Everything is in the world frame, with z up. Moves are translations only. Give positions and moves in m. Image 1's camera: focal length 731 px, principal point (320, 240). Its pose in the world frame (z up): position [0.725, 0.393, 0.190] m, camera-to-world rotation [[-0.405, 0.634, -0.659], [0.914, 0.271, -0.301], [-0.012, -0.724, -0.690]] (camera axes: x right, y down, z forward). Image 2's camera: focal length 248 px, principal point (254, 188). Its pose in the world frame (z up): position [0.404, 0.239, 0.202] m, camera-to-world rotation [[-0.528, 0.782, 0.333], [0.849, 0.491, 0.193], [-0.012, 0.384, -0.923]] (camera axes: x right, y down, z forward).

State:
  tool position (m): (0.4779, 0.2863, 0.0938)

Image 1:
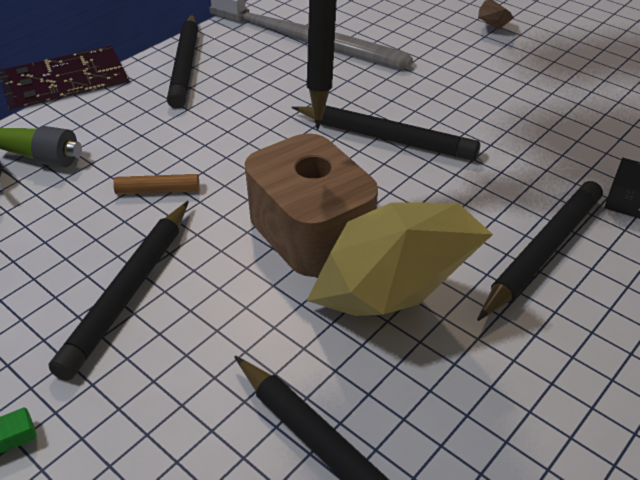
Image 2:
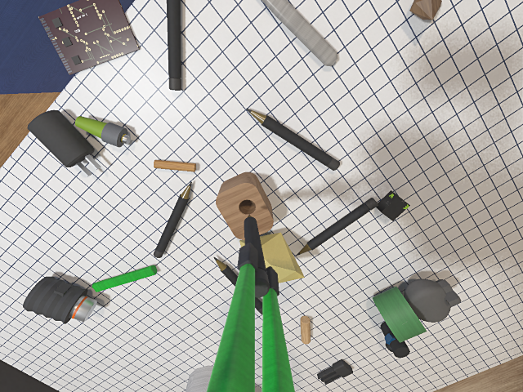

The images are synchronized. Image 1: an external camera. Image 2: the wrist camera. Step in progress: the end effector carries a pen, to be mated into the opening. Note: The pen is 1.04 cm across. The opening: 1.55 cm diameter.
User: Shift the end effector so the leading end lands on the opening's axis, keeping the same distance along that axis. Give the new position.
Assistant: (0.4808, 0.2853, 0.0938)
